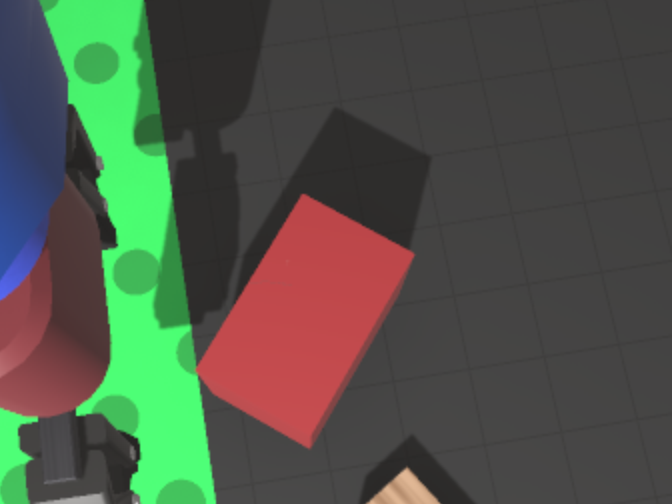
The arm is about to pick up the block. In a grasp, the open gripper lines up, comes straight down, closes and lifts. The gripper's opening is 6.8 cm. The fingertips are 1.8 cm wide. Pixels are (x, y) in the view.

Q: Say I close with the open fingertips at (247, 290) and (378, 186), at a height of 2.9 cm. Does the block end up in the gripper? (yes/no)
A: no
